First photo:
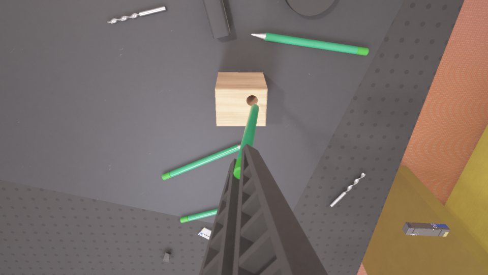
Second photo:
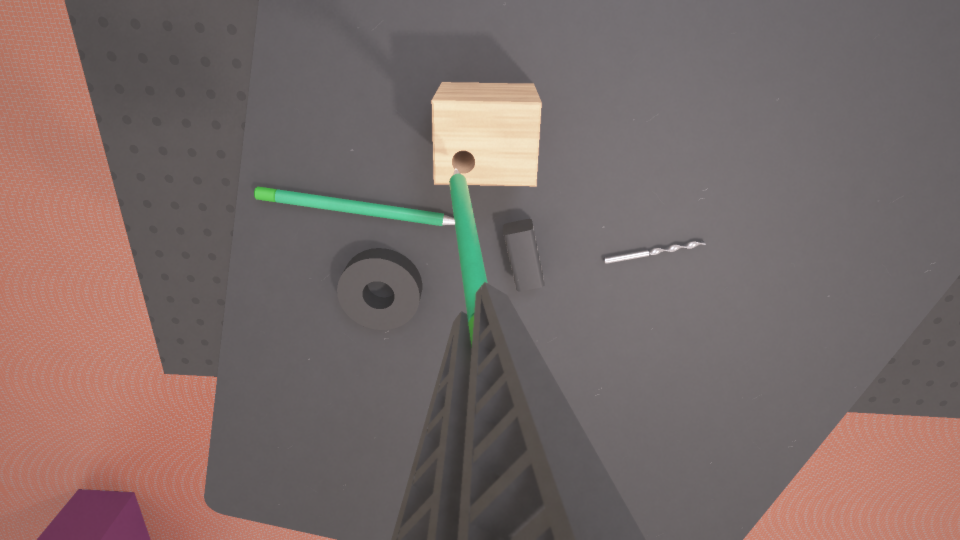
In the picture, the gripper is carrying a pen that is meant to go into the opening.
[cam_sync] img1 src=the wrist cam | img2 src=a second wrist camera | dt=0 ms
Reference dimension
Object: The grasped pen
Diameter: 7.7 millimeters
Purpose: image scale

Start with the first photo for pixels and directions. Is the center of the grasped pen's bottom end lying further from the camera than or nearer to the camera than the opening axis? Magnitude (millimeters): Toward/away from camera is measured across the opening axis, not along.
0.2 mm nearer
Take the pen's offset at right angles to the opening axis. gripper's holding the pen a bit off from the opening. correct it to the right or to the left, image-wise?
to the left
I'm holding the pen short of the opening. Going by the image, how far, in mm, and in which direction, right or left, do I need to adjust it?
3.2 mm, left
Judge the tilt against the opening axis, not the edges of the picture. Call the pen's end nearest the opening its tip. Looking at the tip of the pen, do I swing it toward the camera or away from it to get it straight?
Toward
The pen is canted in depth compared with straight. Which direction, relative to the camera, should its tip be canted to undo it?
Toward the camera
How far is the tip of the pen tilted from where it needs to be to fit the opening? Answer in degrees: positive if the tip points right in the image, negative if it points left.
+6°
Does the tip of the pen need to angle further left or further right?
Further left
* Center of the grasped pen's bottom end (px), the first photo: (255, 103)
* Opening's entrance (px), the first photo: (252, 100)
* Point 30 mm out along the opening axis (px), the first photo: (253, 113)
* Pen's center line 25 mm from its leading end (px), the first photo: (254, 112)
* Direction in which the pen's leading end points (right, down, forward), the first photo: [0.10, -0.40, 0.91]
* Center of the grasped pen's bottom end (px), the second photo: (455, 169)
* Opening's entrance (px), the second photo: (463, 162)
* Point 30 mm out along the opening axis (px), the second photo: (460, 181)
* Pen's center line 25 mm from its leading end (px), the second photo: (459, 191)
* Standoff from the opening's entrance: 9.4 mm
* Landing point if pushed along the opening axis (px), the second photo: (457, 163)
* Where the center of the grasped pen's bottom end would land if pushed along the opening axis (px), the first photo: (255, 99)
